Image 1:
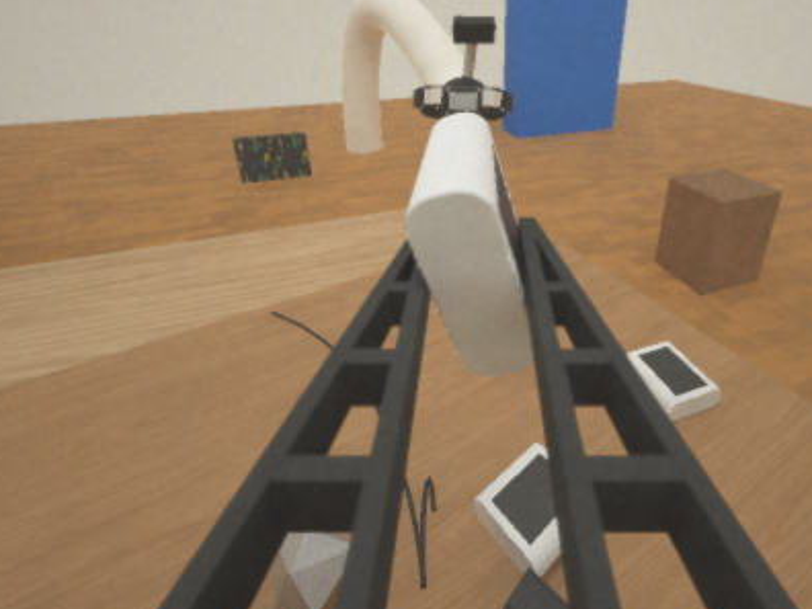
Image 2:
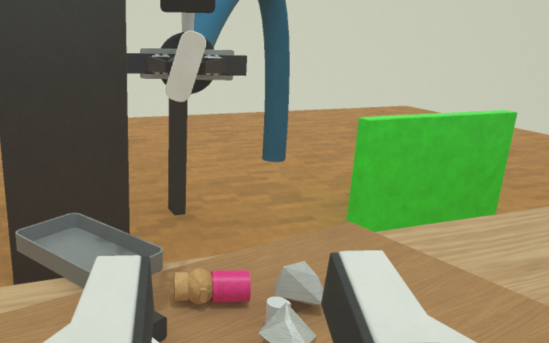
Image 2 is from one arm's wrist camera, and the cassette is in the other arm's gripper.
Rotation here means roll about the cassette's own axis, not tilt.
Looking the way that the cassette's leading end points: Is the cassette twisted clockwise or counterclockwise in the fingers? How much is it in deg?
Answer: Counterclockwise, 17 degrees
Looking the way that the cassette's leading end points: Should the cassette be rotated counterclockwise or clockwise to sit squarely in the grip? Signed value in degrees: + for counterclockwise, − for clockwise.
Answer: -17
